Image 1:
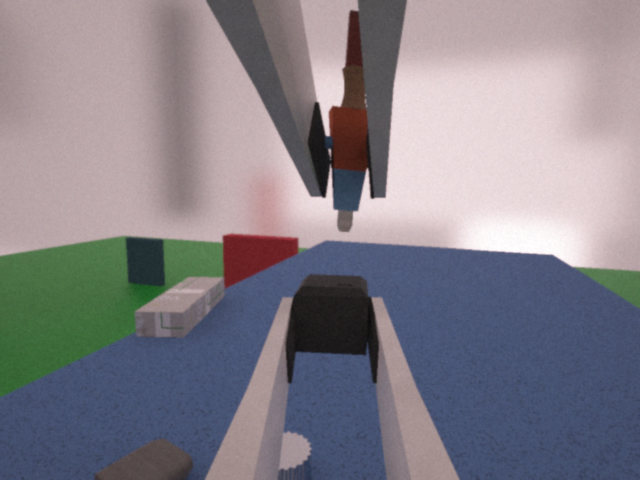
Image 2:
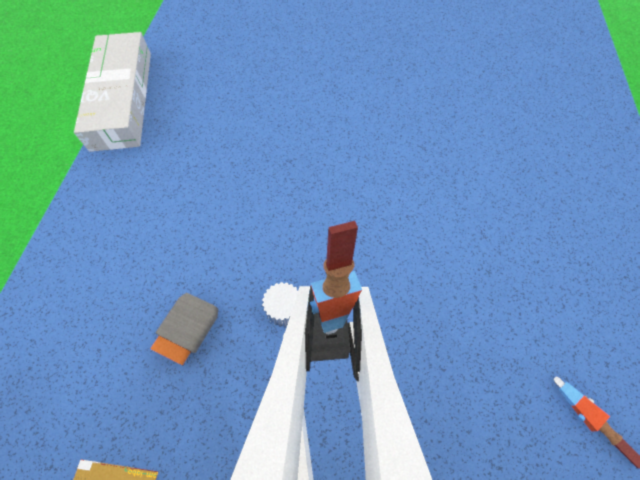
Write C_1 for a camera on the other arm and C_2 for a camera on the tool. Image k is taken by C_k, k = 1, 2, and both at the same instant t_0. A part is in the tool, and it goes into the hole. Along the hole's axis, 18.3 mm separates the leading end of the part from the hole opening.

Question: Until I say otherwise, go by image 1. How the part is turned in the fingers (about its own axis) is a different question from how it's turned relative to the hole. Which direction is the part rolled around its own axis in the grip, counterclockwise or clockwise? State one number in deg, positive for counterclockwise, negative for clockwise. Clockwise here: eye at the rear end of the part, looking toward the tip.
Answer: 20
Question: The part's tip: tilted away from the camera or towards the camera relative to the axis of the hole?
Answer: Towards
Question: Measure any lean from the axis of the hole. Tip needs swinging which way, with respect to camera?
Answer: Away from the camera.
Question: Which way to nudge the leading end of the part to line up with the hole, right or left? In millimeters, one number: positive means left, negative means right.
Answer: -1
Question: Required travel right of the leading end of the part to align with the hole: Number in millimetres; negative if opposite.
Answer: 1
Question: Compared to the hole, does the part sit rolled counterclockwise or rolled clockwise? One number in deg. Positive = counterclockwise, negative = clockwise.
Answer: 14
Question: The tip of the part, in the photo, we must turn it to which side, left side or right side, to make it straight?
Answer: right
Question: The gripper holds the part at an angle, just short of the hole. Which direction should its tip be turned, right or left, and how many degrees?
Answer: Right, 3 degrees
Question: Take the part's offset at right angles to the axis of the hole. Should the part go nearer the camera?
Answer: No
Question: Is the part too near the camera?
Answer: Yes
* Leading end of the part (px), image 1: (344, 231)
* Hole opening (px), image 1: (344, 285)
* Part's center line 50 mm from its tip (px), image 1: (355, 74)
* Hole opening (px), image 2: (331, 336)
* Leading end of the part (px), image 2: (331, 332)
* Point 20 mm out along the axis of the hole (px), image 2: (331, 323)
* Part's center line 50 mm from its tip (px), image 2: (338, 267)
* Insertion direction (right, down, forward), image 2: [-0.01, 0.48, 0.88]
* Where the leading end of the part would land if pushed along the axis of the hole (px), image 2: (330, 344)
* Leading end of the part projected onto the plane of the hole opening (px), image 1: (342, 287)
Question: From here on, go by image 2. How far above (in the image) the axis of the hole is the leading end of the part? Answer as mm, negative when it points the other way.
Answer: -3
